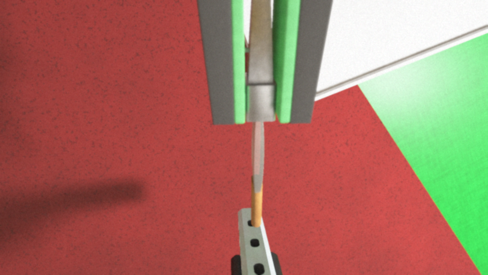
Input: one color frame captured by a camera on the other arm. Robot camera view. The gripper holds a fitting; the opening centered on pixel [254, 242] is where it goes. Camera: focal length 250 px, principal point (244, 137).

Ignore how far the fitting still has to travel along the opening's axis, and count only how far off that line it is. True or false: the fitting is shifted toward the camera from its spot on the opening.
True
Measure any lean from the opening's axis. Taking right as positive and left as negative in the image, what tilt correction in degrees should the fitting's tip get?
2.3°
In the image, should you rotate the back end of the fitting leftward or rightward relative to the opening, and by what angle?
Leftward, 2.3°
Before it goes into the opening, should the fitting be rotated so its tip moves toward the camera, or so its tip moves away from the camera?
It should be rotated so its tip moves toward the camera.
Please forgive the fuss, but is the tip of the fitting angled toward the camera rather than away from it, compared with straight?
No
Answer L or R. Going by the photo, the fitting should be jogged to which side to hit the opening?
L
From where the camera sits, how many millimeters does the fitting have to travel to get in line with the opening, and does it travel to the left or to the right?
0.8 mm, to the left
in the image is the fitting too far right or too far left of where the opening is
too far right
